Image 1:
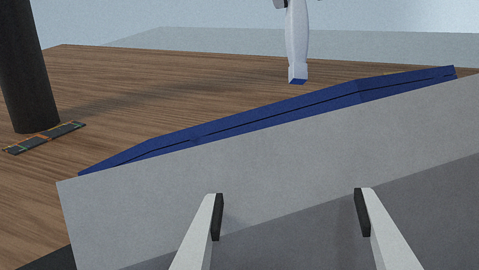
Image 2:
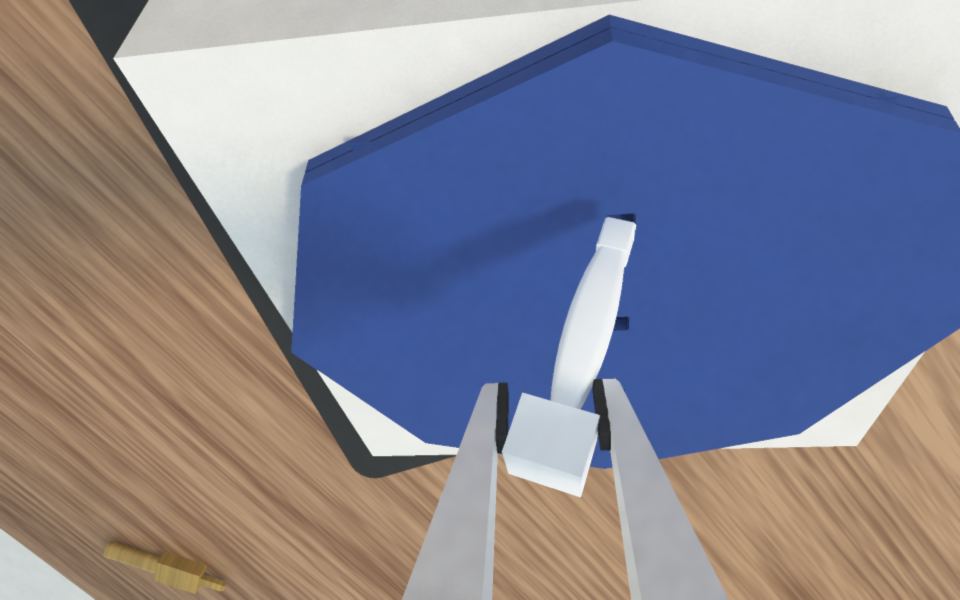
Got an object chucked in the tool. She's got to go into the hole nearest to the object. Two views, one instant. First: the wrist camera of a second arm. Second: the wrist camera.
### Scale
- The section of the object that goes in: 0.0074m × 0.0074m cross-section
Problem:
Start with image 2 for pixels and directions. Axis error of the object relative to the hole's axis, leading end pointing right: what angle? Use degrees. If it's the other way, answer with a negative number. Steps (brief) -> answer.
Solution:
Leading end at (619, 228)
50 mm back along its center line: (560, 417)
If it were straight, that would be at (641, 415)
The difference has a component of 81.6 px left
At about 4.95 px/mm, that's 81.6 / 4.95 = 16.5 mm
Its back end leans asin(16.5 / 50) = 19° that way, so its leading end points right
So: 19
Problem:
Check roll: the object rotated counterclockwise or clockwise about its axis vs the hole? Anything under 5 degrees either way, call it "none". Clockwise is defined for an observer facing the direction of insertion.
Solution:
none
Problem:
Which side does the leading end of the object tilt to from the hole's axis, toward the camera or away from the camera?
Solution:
toward
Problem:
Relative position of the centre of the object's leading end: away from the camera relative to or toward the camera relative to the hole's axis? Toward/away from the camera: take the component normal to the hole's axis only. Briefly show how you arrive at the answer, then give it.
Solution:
Image 2: leading end at (619, 228), hole at (620, 224)
Image 1: leading end at (298, 81), hole at (293, 108)
Let g be the gap along the axis, d the offset away from image 2's camera, and s the offset to the right in image 2
s ≈ -0.3 mm
In image 2 it looks 0.9 mm out along the axis: 0.74 g + 0.67 d = 0.9
In image 1 it looks 11.7 mm out along the axis: 1.0 g - 0.08 d + 0.04 s = 11.7
Solving: g = 10.9 mm, d = -10.7 mm
So: toward
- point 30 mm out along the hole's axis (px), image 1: (276, 50)
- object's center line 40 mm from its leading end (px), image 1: (296, 6)
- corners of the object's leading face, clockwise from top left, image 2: (605, 216), (636, 222), (633, 240), (604, 233)
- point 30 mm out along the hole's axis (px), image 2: (631, 317)
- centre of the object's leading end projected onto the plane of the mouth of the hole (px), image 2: (616, 196)
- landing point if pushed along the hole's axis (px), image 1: (304, 103)
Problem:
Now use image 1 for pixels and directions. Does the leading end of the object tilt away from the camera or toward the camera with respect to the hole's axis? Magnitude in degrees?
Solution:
toward, 14 degrees
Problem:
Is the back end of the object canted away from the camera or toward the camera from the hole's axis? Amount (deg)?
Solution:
away, 14 degrees
